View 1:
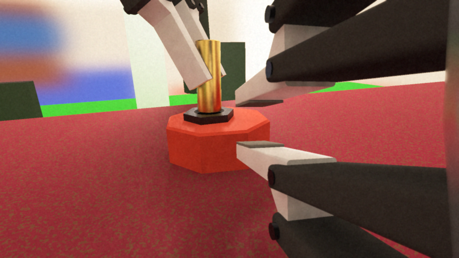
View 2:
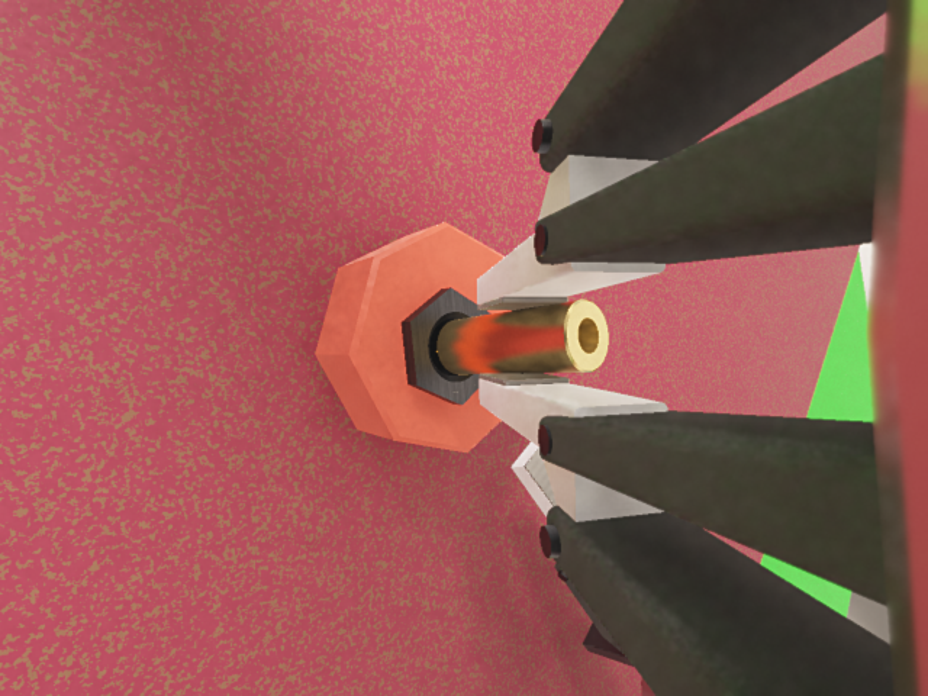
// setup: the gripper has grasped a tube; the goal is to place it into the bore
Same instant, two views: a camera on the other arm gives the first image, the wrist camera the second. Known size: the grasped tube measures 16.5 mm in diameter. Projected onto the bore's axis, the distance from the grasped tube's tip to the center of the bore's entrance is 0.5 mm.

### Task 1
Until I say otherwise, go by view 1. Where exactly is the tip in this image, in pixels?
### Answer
(209,110)
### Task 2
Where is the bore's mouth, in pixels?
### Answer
(209,111)
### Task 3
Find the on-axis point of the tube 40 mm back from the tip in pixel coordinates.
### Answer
(207,49)
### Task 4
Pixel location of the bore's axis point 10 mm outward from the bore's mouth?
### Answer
(208,96)
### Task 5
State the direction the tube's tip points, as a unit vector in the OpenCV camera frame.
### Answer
[0.01, 0.97, 0.26]
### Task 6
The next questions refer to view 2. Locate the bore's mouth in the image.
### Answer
(457,347)
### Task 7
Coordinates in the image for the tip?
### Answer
(459,347)
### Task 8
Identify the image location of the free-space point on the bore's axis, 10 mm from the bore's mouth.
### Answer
(479,346)
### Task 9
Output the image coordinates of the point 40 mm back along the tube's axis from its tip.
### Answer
(568,337)
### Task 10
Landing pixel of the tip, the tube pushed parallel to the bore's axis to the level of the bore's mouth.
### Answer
(458,347)
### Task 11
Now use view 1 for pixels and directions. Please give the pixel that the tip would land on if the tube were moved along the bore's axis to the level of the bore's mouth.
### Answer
(209,111)
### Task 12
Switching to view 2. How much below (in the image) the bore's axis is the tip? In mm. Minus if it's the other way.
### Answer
0.0
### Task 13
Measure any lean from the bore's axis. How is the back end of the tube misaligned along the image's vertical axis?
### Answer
Tilted up
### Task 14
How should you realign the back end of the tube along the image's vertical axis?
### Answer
Tilt it down
